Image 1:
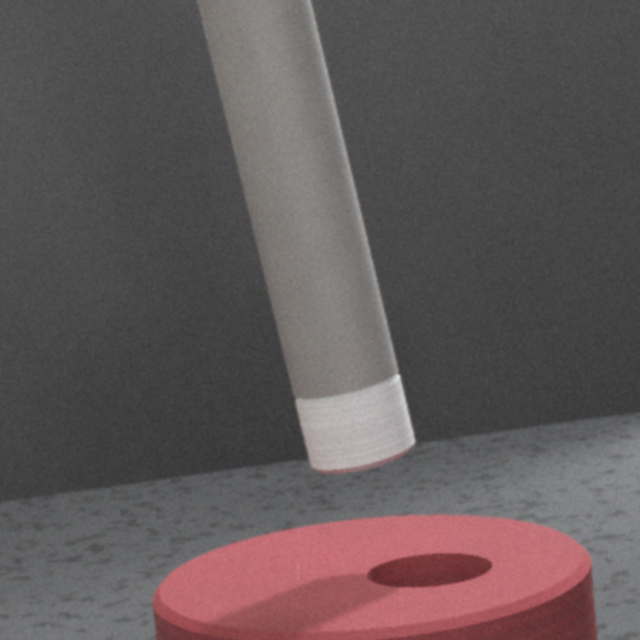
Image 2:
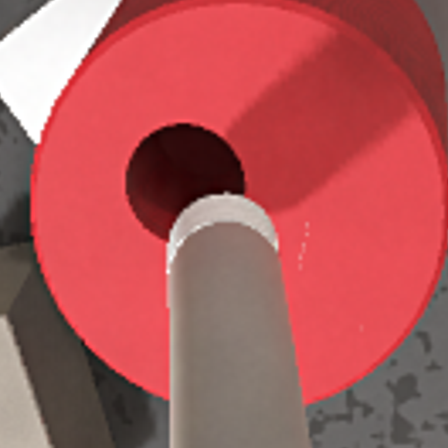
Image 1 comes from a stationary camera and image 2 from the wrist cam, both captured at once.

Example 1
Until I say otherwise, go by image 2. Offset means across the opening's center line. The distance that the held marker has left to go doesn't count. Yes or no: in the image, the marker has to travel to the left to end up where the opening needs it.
Yes
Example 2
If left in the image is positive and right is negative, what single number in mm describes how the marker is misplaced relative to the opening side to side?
-9 mm
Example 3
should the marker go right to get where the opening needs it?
no
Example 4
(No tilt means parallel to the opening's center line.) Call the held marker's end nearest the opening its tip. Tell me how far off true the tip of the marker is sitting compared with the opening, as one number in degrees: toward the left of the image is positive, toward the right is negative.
8°
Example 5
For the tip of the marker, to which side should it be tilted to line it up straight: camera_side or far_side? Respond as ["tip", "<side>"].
["tip", "camera_side"]
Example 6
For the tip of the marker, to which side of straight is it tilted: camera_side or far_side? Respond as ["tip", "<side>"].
["tip", "far_side"]
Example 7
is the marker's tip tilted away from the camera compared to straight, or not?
yes
